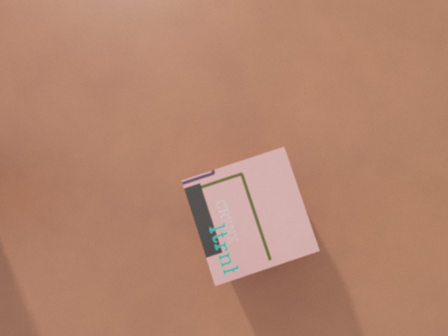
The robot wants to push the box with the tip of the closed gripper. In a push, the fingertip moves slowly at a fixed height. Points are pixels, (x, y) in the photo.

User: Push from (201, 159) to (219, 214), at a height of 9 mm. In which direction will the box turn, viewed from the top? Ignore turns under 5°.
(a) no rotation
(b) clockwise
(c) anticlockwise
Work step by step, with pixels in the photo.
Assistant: In the photo, it goes mostly down.
The center of mass is at (253, 218).
The push's line passes left of the center of mass.
Pushing down, left of the center of mass, turns it counterclockwise.
Answer: c
